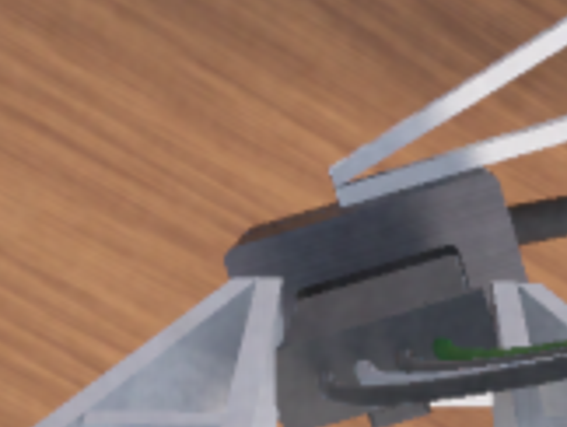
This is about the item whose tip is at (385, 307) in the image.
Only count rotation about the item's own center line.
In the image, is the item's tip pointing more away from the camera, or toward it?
Away
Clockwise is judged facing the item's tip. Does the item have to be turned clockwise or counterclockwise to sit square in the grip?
Counterclockwise
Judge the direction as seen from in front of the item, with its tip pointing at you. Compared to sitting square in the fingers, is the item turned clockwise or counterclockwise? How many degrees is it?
Clockwise, 17 degrees
